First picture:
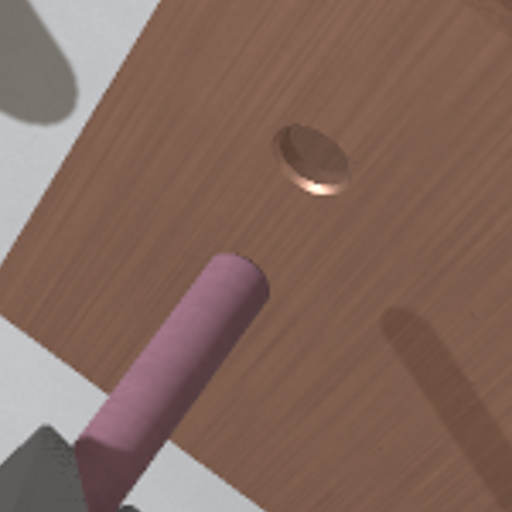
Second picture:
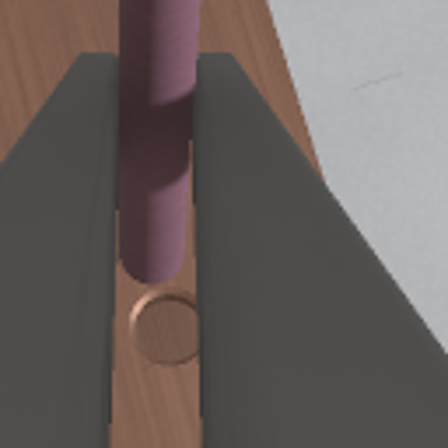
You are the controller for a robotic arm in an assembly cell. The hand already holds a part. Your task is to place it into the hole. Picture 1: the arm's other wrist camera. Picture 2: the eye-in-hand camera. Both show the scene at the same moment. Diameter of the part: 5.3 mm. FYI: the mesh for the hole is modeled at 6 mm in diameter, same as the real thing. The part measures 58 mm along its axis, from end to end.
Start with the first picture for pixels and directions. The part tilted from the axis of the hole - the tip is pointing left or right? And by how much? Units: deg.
right, 1°

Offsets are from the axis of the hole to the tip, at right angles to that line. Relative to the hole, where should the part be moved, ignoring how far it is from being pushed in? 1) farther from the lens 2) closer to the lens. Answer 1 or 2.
2

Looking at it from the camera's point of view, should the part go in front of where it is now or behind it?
front

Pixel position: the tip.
[243, 274]

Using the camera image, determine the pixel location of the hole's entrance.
[311, 160]

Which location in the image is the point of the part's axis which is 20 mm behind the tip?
[108, 458]

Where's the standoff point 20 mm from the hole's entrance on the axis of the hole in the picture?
[186, 333]

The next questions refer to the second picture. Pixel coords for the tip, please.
[151, 256]

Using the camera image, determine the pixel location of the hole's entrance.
[169, 326]

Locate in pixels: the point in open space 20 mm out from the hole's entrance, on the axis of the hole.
[171, 240]

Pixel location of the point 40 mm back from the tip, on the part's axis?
[158, 40]

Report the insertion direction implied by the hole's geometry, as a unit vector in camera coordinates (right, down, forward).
[0.00, 0.51, 0.86]

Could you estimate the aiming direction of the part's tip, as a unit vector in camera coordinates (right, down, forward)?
[-0.01, 0.51, 0.86]

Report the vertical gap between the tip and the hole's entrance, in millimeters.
11.0 mm

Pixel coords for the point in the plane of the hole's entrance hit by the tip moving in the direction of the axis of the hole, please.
[151, 302]

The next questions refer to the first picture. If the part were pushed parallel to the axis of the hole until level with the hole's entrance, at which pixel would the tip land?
[308, 182]

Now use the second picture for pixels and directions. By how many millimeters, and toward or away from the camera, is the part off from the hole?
2.1 mm away from the camera.
